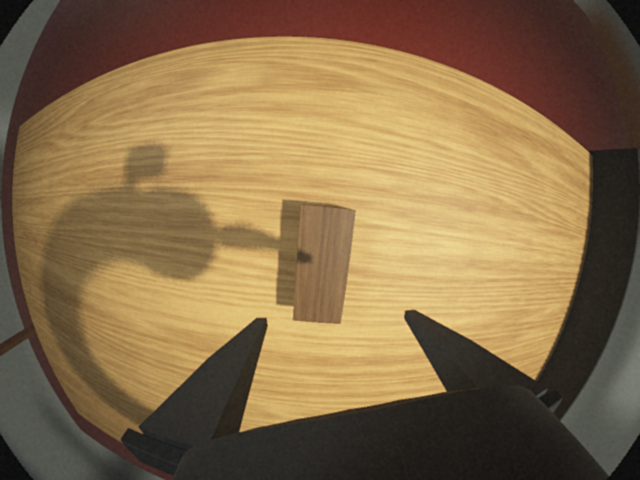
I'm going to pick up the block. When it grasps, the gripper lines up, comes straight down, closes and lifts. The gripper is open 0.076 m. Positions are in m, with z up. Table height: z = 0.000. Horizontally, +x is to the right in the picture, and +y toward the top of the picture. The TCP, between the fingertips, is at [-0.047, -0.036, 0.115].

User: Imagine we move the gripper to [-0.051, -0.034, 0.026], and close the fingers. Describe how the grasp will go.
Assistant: It's held firmly, and lifts cleanly.

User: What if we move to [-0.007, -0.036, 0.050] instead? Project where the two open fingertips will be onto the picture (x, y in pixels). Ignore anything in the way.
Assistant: [332, 281] and [420, 275]

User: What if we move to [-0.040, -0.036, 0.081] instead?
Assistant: [287, 297] and [397, 291]

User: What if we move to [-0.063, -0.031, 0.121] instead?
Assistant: [234, 318] and [380, 314]
